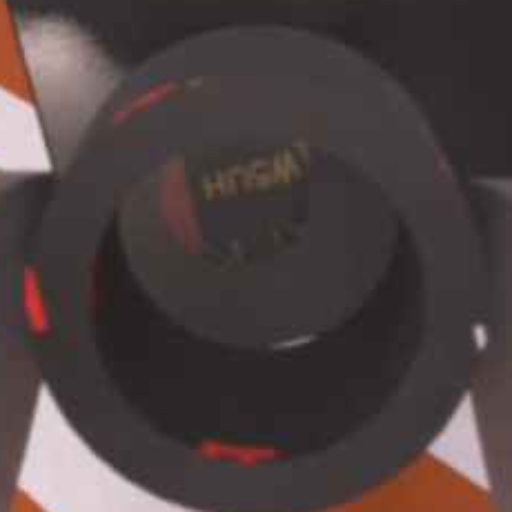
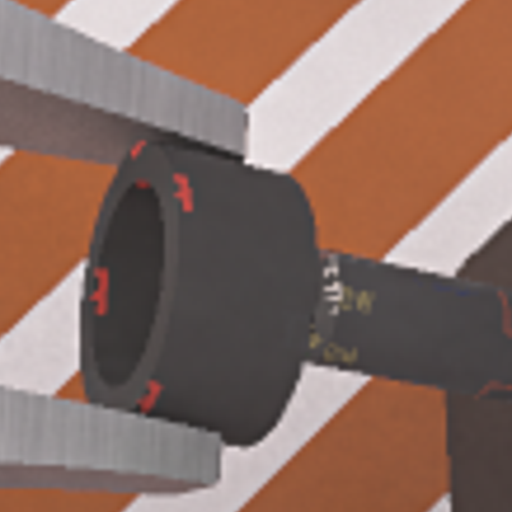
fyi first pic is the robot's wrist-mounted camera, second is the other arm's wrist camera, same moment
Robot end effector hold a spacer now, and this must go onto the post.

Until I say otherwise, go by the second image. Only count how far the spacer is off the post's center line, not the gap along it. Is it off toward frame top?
No
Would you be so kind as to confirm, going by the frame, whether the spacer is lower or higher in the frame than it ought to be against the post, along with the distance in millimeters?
Lower, 2.0 mm
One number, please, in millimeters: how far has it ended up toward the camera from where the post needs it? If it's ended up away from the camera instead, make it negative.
+1.2 mm
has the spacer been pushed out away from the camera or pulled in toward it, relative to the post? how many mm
pulled in toward the camera, 1.2 mm
